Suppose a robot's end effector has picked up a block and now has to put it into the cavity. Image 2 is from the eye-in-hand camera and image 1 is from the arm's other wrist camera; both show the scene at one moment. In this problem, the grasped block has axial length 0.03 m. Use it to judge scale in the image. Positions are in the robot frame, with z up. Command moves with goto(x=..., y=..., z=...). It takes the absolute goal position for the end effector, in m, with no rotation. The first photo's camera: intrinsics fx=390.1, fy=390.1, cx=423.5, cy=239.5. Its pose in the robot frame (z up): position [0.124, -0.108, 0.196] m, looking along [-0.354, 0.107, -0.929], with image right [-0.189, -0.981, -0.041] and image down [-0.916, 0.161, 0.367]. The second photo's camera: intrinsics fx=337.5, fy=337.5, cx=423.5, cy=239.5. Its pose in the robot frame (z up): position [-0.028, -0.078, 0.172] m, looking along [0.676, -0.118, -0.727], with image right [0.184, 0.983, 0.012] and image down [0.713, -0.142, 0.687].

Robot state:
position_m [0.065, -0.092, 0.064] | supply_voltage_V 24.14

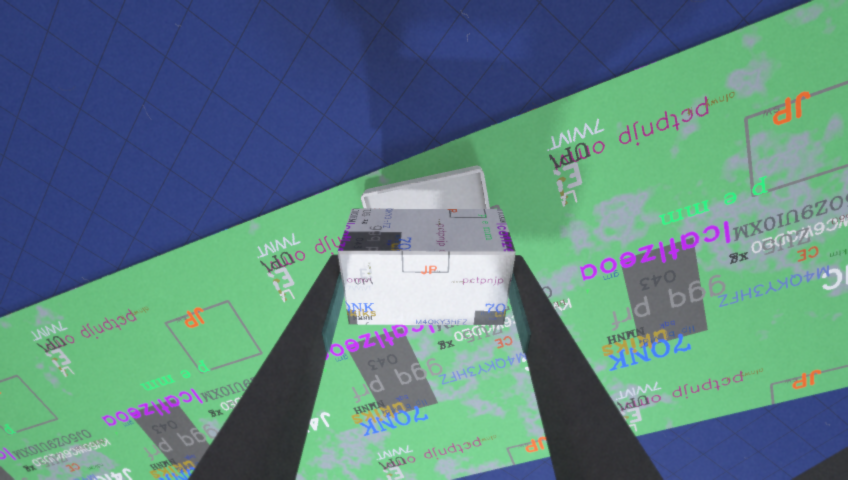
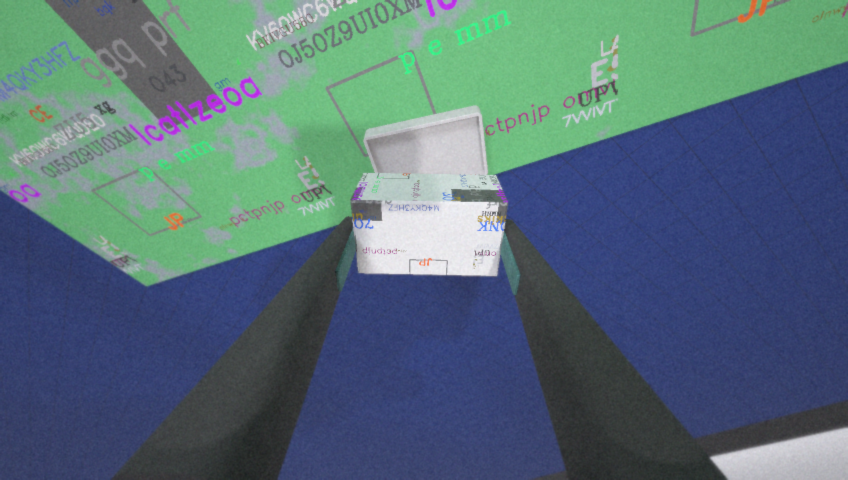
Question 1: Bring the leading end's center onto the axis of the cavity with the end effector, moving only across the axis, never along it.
goto(x=0.063, y=-0.091, z=0.064)
